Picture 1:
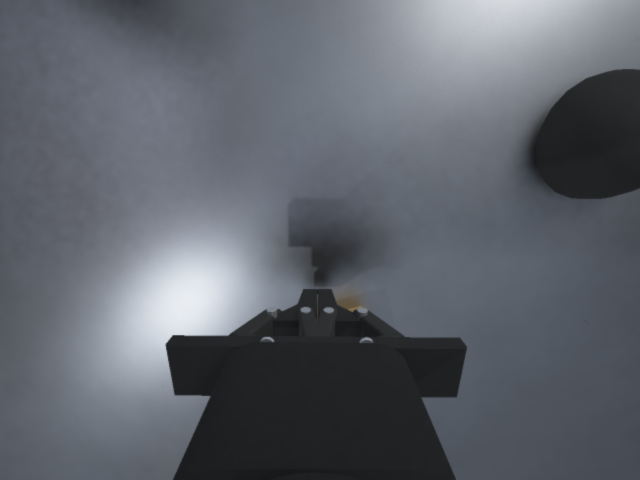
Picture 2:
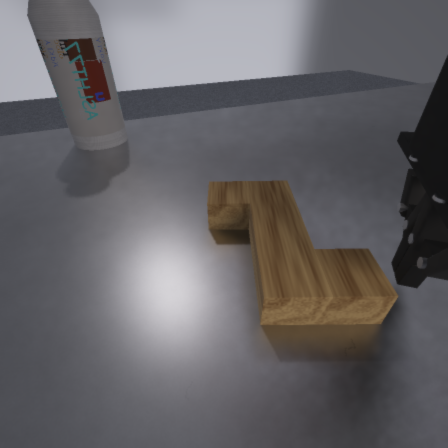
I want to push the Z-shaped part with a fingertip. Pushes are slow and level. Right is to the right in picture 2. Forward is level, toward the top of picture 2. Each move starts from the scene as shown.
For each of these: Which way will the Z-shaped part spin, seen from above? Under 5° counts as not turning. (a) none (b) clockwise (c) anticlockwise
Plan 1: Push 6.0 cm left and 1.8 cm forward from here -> b
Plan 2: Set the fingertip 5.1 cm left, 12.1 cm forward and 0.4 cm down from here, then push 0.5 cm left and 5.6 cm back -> a
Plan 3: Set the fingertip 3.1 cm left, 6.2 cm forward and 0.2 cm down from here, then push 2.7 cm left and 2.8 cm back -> c
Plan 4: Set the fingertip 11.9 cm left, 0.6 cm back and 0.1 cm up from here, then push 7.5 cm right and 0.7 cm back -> c
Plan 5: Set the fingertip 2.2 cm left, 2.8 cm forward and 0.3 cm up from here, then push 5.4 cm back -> b
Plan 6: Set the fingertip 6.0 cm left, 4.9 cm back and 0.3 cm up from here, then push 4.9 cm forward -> a
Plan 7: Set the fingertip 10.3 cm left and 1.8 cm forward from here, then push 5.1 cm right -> c
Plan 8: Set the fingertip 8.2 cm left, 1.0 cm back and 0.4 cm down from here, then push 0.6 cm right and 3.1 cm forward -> a
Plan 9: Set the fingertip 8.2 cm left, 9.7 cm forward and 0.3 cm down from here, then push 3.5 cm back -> c
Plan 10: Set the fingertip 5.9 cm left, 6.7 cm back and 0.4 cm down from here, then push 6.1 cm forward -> a
